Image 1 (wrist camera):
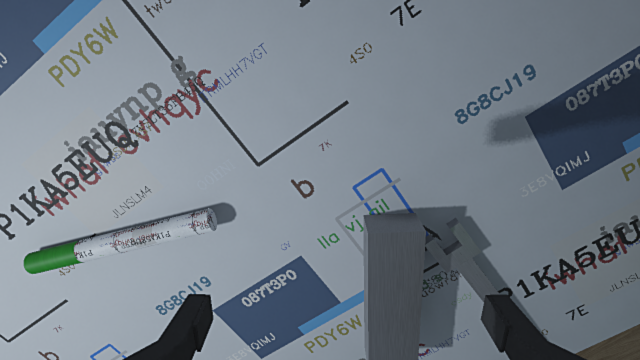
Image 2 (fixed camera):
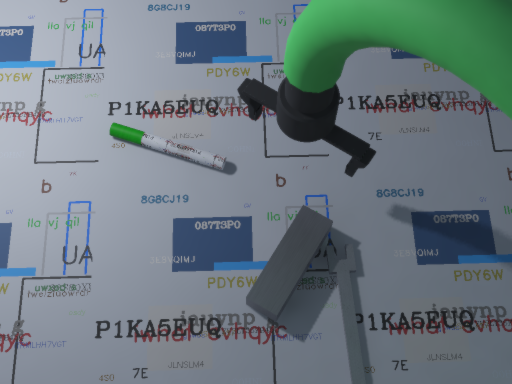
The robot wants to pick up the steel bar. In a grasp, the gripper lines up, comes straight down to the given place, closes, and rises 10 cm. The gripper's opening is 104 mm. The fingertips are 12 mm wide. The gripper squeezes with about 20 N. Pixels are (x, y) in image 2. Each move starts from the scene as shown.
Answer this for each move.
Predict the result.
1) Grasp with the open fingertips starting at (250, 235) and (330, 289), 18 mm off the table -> It's held firmly, and lifts cleanly.
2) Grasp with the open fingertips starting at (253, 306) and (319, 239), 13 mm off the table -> A finger hits the steel bar on the way in.
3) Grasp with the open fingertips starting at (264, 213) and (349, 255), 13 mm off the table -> It swings in the fingers, since they grip too far from its center of mass.
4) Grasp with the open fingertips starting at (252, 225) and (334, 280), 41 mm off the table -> The fingers miss it, and close on air.
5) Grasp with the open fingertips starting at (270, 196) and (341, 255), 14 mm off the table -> It swings in the fingers, since they grip too far from its center of mass.
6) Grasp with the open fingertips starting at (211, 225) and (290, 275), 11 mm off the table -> A finger hits the steel bar on the way in.
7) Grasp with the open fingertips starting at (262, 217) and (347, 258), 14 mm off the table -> It swings in the fingers, since they grip too far from its center of mass.
